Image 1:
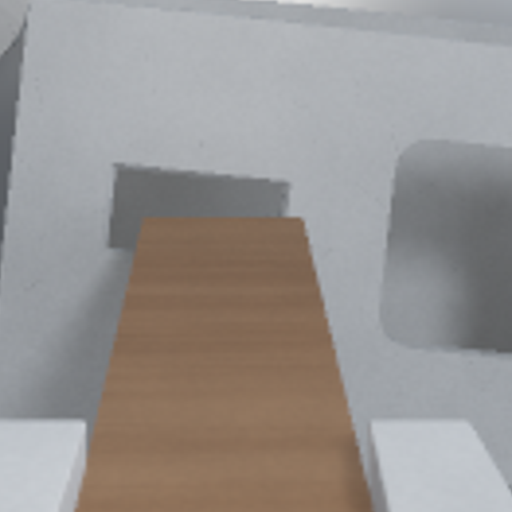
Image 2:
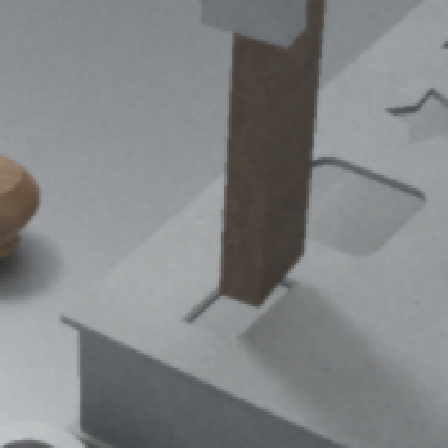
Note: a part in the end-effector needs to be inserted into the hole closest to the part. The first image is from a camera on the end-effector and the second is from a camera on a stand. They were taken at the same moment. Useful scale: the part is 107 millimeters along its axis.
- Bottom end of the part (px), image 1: (223, 252)
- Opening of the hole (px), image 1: (195, 219)
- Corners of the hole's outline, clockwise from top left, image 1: (115, 169), (284, 187), (274, 270), (105, 252)
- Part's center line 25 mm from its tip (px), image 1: (223, 310)
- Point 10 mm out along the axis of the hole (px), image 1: (192, 237)
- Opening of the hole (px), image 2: (240, 300)
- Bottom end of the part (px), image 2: (261, 274)
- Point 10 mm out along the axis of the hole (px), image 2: (241, 267)
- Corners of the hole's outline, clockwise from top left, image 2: (186, 319), (247, 263), (293, 282), (232, 339)
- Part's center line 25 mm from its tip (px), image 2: (268, 187)
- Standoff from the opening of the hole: 6.2 mm
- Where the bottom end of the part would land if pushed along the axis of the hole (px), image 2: (260, 294)
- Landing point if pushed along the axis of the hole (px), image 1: (223, 240)
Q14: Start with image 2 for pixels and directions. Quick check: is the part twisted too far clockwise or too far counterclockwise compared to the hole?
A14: counterclockwise
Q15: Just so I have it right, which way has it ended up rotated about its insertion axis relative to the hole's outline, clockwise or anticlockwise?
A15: Anticlockwise
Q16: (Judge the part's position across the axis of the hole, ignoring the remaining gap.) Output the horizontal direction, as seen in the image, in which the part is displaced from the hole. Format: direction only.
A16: right
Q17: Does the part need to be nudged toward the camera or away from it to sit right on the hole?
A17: Toward it
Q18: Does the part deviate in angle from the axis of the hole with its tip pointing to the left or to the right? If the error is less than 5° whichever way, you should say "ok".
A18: ok
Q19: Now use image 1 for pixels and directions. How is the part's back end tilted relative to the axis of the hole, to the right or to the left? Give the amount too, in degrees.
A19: 1° right
